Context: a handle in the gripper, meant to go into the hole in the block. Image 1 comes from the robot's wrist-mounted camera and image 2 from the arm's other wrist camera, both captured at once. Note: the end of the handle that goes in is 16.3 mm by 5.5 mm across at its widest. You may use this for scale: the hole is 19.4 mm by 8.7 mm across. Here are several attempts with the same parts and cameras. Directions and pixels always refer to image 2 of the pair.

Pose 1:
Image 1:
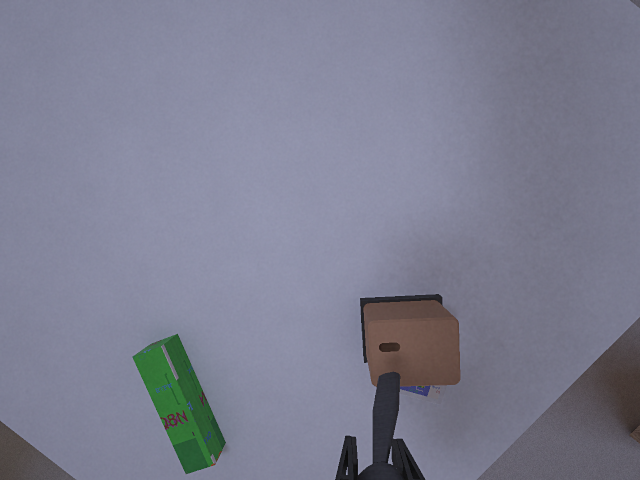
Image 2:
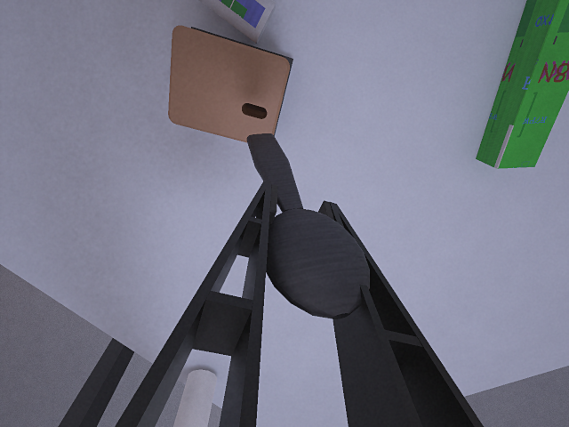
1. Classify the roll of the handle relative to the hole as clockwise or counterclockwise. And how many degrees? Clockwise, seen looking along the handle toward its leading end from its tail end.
16° counterclockwise

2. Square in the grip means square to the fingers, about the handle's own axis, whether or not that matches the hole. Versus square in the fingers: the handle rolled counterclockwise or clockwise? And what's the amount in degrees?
20° counterclockwise

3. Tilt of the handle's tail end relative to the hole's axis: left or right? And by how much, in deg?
12° right
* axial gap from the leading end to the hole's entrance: 53 mm

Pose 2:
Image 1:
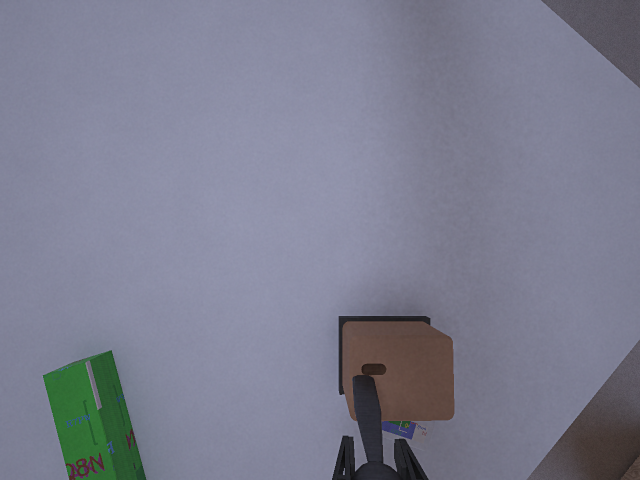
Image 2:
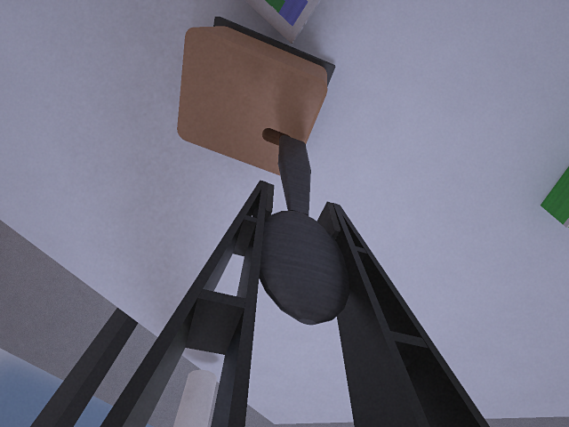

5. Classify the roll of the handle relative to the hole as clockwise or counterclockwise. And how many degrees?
0°

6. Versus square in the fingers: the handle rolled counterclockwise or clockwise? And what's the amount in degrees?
0°

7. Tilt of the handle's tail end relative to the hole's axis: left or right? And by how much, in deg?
6° right
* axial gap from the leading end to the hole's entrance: 5 mm
